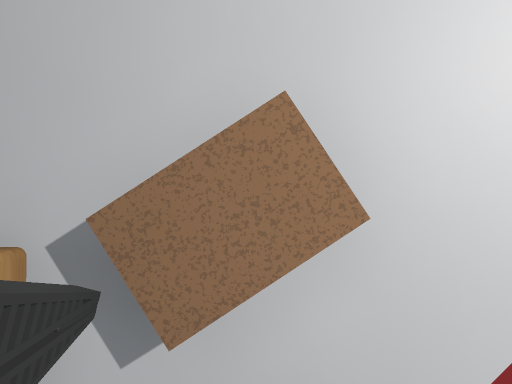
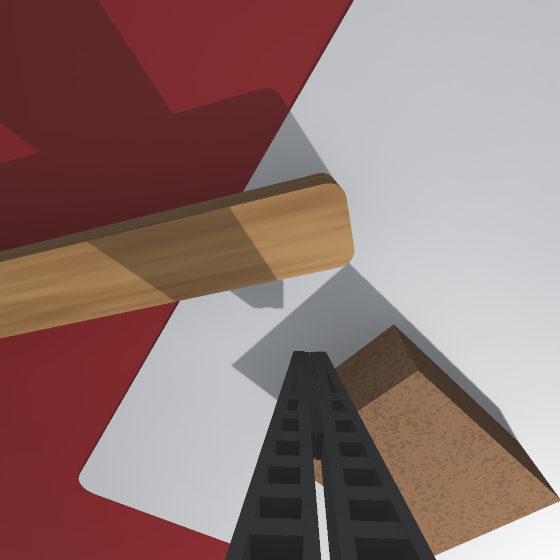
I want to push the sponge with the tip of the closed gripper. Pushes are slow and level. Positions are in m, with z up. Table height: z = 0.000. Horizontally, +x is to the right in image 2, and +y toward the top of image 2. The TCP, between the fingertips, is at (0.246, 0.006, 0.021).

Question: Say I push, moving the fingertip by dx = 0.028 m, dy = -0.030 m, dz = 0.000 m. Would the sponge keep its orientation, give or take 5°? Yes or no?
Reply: Yes

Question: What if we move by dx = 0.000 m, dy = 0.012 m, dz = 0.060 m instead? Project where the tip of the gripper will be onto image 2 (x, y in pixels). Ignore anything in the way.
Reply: (326, 499)

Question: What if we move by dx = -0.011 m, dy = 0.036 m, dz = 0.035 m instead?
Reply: (280, 345)

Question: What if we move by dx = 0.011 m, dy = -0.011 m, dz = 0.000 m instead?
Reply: (334, 384)

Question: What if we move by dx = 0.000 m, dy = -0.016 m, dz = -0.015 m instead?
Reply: (305, 369)
